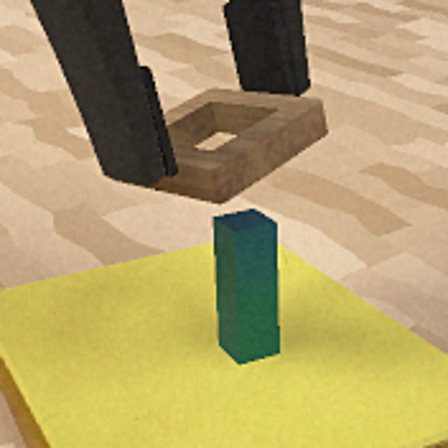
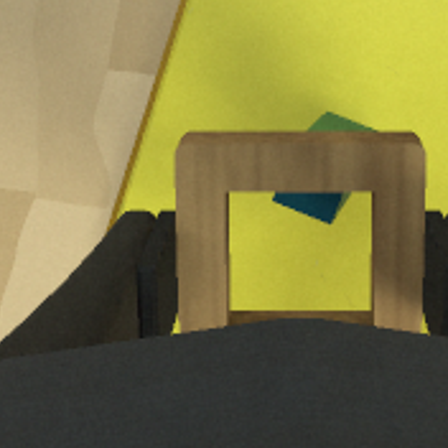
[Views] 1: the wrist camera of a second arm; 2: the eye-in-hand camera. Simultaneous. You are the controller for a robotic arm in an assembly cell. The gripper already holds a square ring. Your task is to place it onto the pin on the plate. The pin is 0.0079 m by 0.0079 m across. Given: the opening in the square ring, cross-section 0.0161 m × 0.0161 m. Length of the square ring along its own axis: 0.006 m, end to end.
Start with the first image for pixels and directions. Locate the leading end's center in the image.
(219, 157)
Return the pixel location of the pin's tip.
(244, 219)
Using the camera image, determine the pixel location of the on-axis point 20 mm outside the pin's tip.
(240, 102)
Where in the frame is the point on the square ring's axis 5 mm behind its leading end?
(212, 129)
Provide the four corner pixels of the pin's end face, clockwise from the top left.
(212, 216), (254, 208), (277, 222), (233, 231)
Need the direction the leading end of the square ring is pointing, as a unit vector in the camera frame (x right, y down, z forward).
[0.22, 0.89, 0.40]
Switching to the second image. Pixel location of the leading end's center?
(300, 244)
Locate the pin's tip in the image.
(312, 184)
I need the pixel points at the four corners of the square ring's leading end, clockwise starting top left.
(180, 130), (420, 130), (414, 352), (186, 352)
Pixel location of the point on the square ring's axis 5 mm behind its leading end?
(300, 260)
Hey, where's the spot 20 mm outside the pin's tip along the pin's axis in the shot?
(275, 228)
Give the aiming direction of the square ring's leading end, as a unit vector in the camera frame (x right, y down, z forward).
[0.00, -0.23, 0.97]
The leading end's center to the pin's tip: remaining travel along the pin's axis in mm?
10.1 mm
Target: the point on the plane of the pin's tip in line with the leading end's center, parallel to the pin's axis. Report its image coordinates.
(316, 220)
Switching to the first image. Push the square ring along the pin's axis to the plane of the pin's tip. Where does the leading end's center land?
(222, 214)
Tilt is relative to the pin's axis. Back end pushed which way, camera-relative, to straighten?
Away from the camera.
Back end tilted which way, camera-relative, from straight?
Toward the camera.
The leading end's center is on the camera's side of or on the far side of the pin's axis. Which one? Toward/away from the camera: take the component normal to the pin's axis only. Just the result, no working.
Far side
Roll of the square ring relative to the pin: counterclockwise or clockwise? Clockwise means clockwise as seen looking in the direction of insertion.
Counterclockwise
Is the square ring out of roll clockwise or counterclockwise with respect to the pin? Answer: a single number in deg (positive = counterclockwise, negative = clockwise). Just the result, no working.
19
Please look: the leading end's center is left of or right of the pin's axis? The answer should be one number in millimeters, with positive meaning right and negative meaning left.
-3.7
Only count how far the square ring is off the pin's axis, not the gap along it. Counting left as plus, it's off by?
3.7 mm
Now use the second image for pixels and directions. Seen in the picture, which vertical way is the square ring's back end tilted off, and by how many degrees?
Down, 3°
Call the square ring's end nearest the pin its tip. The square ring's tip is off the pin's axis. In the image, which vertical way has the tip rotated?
Up
